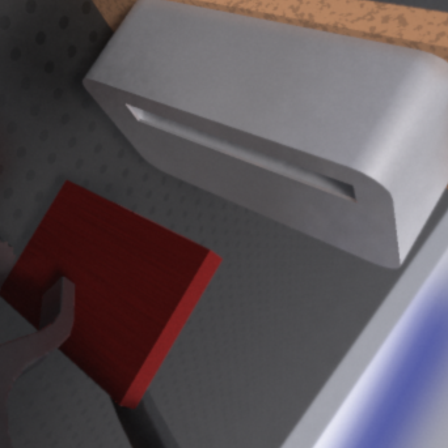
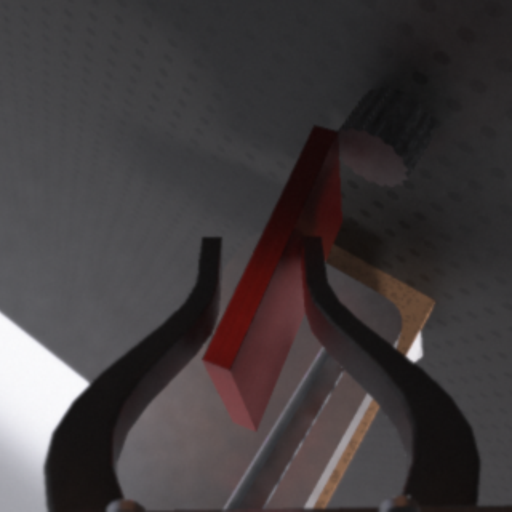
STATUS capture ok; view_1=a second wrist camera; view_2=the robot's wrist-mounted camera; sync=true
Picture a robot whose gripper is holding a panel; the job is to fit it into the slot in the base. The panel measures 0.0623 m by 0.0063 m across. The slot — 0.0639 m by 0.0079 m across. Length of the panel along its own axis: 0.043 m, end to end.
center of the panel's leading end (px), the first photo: (134, 213)
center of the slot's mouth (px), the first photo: (228, 147)
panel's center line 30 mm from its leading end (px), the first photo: (80, 304)
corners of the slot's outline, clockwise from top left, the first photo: (127, 105), (351, 185), (354, 201), (139, 120)
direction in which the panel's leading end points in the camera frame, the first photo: [0.51, -0.86, 0.05]
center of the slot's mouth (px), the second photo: (290, 430)
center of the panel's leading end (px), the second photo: (292, 313)
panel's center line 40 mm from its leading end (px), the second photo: (278, 239)
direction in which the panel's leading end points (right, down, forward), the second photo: [0.10, 0.62, 0.78]
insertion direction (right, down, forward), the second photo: [0.05, 0.59, 0.81]
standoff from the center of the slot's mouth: 23.6 mm
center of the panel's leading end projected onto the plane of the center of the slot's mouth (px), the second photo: (294, 342)
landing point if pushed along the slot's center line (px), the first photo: (178, 145)
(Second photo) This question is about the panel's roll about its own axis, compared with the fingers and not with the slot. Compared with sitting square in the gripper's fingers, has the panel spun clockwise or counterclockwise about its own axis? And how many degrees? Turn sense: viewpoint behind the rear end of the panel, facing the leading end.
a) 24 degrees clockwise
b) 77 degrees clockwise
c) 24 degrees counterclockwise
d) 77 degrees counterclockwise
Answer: a
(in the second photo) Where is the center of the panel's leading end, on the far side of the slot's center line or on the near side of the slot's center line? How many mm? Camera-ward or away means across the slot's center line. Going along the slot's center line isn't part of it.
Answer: far side, 24.1 mm
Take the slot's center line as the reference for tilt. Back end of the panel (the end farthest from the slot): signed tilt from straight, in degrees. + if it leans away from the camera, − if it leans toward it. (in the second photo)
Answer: 3°
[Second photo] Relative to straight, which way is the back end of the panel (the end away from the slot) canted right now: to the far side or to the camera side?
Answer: Far side
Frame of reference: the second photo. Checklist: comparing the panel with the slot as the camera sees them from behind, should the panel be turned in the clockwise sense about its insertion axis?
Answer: Yes
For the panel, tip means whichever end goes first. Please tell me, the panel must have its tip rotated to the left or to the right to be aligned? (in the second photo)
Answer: To the left.
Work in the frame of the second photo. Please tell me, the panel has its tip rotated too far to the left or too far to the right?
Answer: Too far to the right.
